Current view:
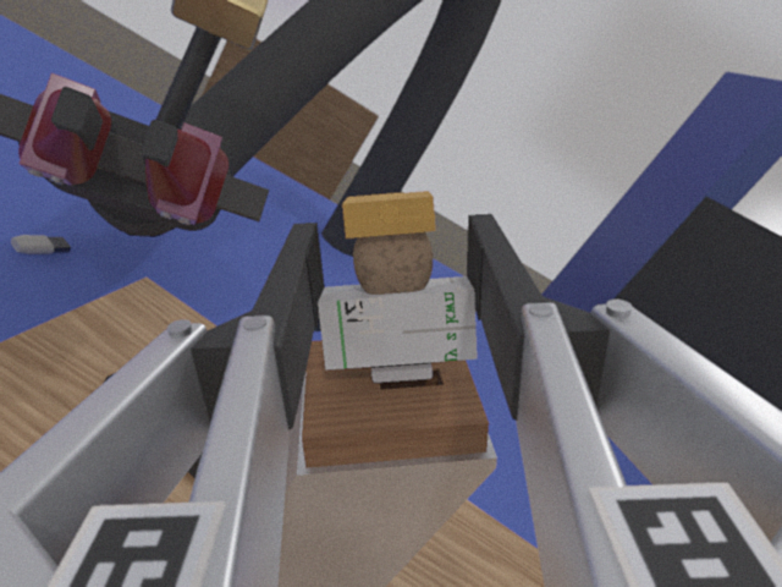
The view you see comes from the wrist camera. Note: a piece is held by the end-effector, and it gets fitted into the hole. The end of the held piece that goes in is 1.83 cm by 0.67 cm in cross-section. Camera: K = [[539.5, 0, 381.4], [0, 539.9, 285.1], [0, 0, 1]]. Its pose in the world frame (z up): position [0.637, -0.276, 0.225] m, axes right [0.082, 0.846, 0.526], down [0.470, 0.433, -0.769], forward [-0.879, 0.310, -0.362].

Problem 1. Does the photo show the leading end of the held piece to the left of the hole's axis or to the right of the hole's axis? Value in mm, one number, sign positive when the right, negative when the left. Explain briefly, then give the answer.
Tip at [402, 376], hole at [410, 378]
Gap along the axis ≈ 1.3 mm
Pushed straight in, it lands at [402, 379]
Its miss has a component of 7.7 px to the left
Scale that way ≈ 3.19 px/mm
Offset = 7.7 / 3.19 = 2.4 mm
Answer: -2.4

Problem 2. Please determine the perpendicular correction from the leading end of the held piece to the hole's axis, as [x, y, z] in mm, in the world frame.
[0.0, 2.0, 1.3]

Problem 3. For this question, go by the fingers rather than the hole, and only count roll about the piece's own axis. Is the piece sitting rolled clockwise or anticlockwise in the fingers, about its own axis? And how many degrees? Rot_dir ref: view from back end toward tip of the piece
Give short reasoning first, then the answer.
Across its tip, its midline runs from [374, 378] to [430, 374]
Square in the fingers, that would run from [374, 378] to [430, 374]
So it's rolled about 0°
Answer: 0°

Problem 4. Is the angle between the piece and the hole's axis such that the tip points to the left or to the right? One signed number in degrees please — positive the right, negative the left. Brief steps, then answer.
Tip at [402, 376]
50 mm back along its center line: [389, 216]
If it were straight, that would be at [399, 227]
The difference has a component of 10.4 px to the left
At about 3.58 px/mm, that's 10.4 / 3.58 = 2.9 mm
Its back end leans asin(2.9 / 50) = 3° that way, so its tip points to the right
Answer: +3

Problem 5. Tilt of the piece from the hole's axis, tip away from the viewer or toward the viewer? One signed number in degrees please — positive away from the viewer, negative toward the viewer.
-14

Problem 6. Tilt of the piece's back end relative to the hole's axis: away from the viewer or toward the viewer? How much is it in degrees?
Away, 14°

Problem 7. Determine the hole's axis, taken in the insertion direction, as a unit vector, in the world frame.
[0.00, 0.56, -0.83]

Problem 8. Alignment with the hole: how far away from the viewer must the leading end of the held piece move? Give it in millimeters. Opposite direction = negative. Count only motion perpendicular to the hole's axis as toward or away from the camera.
+0.3

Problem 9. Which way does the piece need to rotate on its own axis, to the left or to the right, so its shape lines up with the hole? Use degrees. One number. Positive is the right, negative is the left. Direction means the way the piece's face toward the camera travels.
+5

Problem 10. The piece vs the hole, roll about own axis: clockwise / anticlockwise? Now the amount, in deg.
Clockwise, 5°

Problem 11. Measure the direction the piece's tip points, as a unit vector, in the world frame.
[0.24, 0.56, -0.79]

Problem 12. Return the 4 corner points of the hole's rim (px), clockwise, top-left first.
[378, 373], [438, 368], [442, 384], [380, 389]

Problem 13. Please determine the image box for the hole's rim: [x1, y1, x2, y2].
[378, 368, 442, 389]

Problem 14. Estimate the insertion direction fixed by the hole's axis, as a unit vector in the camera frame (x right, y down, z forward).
[0.03, 0.88, 0.47]

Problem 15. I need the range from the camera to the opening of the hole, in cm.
17.2 cm

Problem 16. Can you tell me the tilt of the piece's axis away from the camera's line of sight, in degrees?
66°

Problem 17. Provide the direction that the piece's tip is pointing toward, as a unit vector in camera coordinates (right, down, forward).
[0.08, 0.97, 0.25]
